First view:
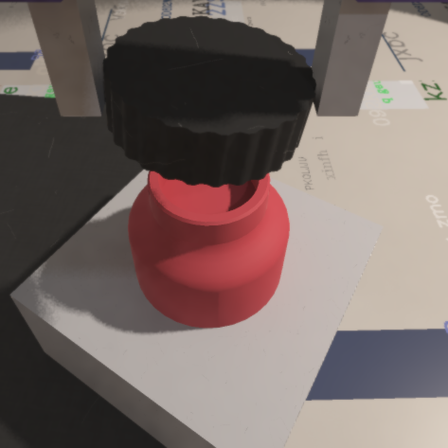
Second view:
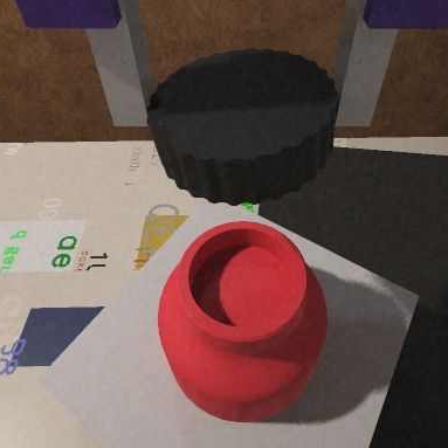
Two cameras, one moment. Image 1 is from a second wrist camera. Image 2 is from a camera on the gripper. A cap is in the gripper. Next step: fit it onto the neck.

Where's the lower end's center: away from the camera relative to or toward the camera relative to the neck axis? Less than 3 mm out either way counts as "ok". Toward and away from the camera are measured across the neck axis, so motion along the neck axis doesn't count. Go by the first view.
Toward
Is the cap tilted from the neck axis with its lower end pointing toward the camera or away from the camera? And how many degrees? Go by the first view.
0 degrees
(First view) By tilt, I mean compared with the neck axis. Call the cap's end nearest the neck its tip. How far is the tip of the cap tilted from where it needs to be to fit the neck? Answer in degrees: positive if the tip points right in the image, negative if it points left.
-6°
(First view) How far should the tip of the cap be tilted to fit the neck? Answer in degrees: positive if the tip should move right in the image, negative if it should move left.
+6°
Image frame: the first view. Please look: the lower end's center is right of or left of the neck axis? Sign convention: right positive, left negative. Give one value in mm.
-1.0
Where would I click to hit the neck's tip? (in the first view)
(208, 175)
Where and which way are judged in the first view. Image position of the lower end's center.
(205, 116)
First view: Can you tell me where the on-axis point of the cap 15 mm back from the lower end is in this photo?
(211, 69)
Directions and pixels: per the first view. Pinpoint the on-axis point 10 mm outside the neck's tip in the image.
(208, 155)
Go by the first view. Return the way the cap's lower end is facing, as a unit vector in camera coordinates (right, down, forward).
[-0.11, 0.71, 0.69]
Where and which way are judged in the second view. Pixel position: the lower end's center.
(245, 138)
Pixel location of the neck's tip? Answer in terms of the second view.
(242, 272)
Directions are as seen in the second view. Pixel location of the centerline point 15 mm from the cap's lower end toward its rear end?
(240, 98)
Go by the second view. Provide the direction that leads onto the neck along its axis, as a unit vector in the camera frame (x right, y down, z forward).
[0.00, 0.71, 0.71]
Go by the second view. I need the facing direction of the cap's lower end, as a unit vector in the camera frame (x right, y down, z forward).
[0.11, 0.71, 0.70]
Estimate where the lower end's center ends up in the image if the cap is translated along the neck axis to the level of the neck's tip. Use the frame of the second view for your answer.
(245, 224)
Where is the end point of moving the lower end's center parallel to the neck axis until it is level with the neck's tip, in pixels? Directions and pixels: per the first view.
(206, 218)
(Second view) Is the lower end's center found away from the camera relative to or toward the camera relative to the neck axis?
Away
